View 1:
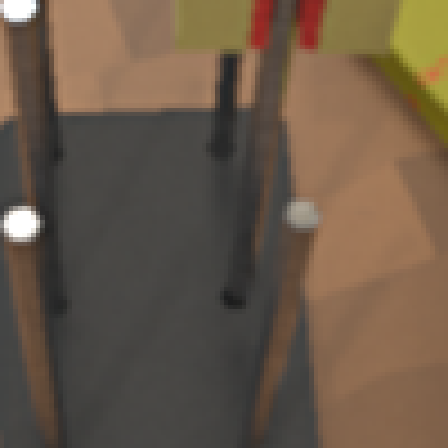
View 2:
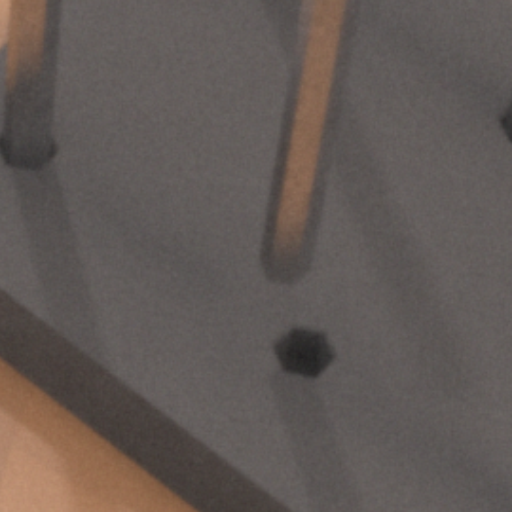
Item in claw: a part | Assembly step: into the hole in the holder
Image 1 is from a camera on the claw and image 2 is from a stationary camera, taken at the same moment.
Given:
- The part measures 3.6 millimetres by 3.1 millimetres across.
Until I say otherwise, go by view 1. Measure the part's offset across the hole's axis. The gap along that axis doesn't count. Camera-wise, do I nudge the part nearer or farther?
farther

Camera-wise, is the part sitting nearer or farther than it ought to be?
nearer

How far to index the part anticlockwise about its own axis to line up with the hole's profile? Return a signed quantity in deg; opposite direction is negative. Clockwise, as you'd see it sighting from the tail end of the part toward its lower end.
2.6

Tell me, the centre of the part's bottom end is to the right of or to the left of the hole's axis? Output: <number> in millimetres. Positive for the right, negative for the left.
0.6
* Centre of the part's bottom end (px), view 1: (239, 289)
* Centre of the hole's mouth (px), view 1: (234, 296)
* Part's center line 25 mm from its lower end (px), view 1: (252, 202)
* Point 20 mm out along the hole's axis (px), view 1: (243, 232)
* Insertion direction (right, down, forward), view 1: [0.00, 0.31, 0.95]
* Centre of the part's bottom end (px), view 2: (284, 267)
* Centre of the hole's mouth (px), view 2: (304, 351)
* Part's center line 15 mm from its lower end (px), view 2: (306, 141)
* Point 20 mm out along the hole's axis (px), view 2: (336, 191)
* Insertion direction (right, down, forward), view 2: [0.00, 0.57, 0.82]
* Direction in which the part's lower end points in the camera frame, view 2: [0.00, 0.57, 0.82]
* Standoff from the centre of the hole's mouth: 8.0 mm
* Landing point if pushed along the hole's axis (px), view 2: (273, 328)
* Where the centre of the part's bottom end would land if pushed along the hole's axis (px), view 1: (235, 313)

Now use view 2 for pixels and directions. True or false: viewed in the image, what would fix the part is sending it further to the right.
True

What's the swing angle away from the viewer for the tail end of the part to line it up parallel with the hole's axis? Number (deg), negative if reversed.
-0.1
